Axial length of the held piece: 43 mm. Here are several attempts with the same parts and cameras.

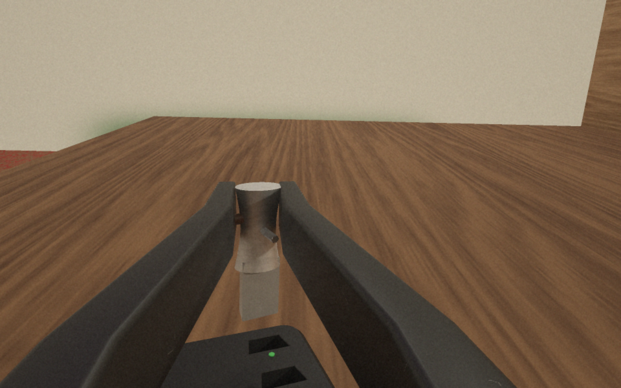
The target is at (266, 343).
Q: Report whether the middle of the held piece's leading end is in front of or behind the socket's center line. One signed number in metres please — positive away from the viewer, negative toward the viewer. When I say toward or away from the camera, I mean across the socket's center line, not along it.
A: -0.0061

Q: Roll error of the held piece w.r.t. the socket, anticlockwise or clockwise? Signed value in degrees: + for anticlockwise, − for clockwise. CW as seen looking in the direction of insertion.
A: 9
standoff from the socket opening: 0.0161 m

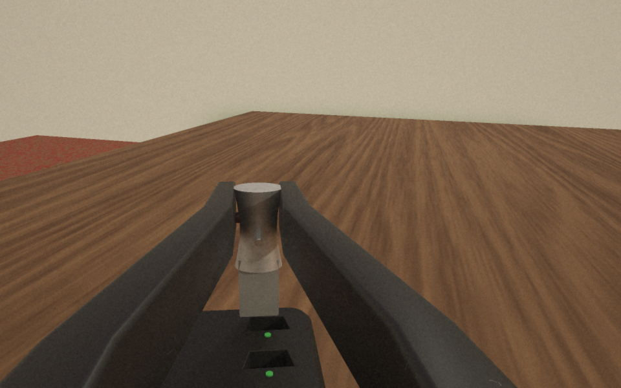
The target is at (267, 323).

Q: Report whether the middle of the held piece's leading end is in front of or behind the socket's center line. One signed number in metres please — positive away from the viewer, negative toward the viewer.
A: 0.0025

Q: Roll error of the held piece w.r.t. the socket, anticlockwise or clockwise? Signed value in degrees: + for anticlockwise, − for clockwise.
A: 0
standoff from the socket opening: 0.0030 m

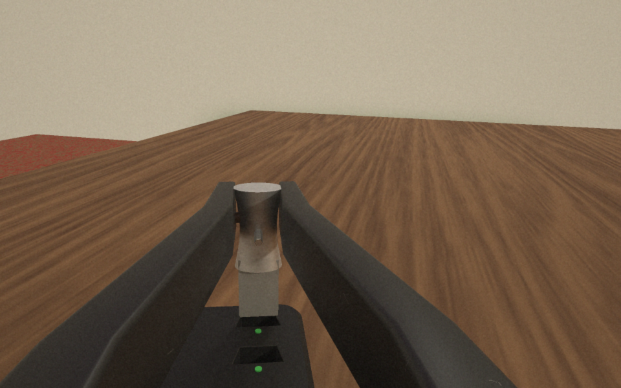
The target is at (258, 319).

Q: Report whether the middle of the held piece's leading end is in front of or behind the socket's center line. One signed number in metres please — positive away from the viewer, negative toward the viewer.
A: 0.0004

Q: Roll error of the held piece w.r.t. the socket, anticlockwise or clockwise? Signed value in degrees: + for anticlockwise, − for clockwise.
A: 0
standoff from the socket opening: 0.0028 m

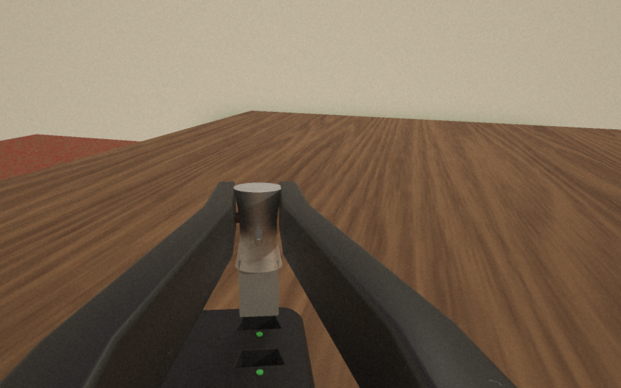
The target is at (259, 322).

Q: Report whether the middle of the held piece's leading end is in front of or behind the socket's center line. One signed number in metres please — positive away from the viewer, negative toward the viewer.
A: 0.0000

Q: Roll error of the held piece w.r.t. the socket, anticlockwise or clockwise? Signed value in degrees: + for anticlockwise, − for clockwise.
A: 0
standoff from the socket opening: 0.0043 m

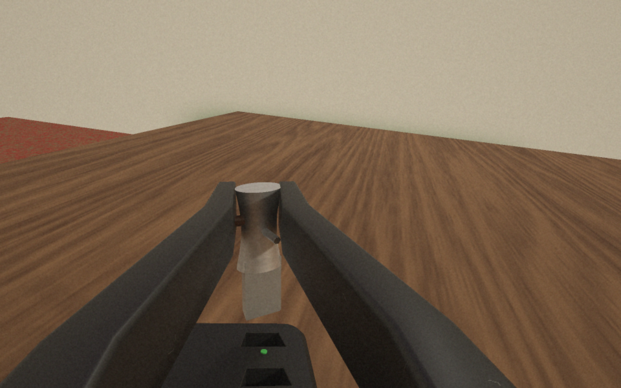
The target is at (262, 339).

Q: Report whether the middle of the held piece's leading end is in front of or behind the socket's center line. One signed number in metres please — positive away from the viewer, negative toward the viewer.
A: 0.0028

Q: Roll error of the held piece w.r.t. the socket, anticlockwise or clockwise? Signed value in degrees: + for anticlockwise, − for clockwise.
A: 23
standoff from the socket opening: 0.0086 m

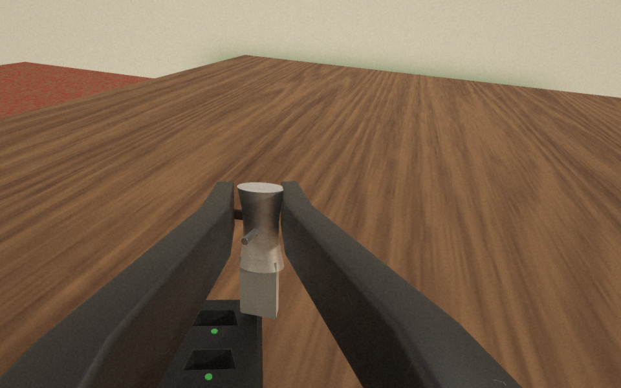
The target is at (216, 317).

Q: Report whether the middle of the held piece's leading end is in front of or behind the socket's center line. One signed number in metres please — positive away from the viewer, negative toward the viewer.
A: 0.0002

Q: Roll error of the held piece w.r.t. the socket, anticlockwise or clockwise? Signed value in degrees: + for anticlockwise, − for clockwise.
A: -23
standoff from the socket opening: 0.0019 m

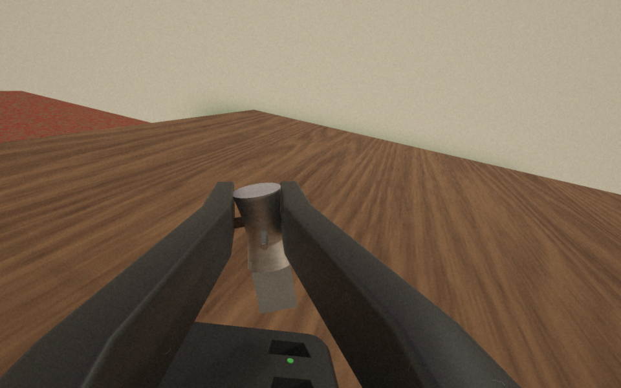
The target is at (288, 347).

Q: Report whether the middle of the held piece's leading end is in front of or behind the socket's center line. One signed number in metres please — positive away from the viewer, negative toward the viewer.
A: 0.0072

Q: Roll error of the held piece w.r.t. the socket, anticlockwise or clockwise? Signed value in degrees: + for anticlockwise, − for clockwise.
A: 0
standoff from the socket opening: 0.0106 m

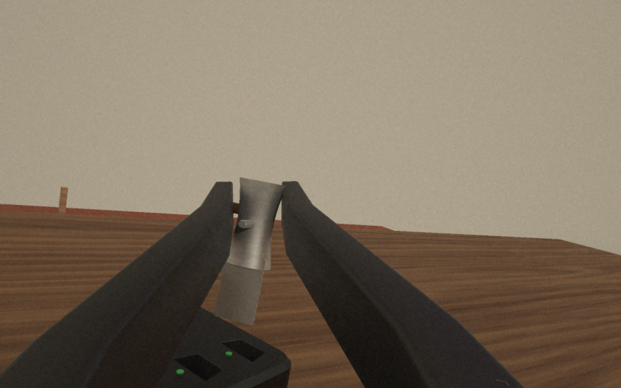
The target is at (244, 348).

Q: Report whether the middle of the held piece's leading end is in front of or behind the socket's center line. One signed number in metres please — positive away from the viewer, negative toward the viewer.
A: -0.0040

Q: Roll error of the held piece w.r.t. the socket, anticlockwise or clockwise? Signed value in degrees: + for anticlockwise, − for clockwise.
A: 25
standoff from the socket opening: 0.0113 m
